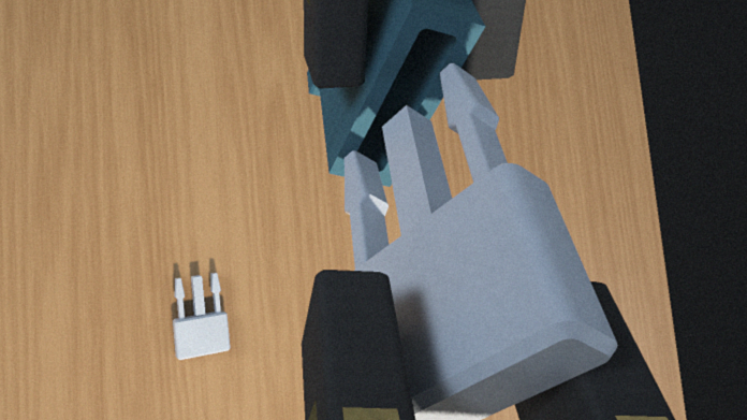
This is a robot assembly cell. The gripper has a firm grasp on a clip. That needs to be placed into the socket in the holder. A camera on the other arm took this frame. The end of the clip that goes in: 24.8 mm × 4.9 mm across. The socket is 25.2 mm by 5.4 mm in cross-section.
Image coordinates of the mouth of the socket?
[400, 106]
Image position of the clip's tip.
[406, 121]
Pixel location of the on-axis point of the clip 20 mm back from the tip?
[430, 230]
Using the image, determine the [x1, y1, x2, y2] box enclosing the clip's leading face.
[342, 61, 477, 172]
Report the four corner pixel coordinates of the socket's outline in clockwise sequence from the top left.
[421, 26], [459, 37], [381, 172], [349, 165]
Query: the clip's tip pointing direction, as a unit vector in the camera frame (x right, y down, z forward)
[0.01, -0.66, 0.75]
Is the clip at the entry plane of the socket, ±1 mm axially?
yes
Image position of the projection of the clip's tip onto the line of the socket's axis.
[400, 109]
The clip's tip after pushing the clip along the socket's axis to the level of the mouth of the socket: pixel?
[405, 119]
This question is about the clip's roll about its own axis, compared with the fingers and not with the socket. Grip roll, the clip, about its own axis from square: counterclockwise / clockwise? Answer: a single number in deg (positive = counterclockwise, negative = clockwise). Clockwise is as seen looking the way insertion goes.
-31
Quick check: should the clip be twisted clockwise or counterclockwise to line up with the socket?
counterclockwise
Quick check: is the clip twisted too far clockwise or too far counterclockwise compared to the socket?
clockwise
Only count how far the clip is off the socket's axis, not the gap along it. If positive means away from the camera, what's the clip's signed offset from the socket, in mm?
+2 mm
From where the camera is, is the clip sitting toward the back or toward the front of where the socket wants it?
back
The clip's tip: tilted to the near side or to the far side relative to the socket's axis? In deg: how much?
1 degree to the near side
